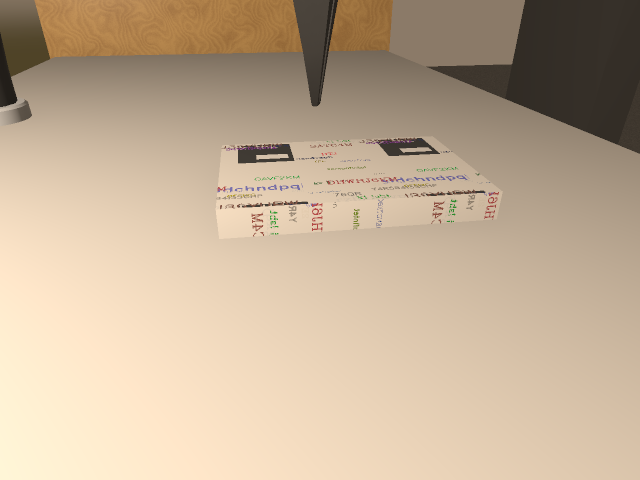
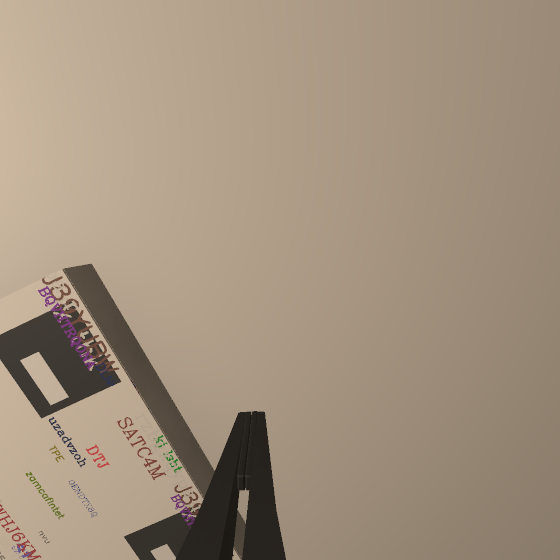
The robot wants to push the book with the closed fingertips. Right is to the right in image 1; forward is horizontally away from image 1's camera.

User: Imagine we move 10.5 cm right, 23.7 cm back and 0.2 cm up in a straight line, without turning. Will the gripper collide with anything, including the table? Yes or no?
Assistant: No
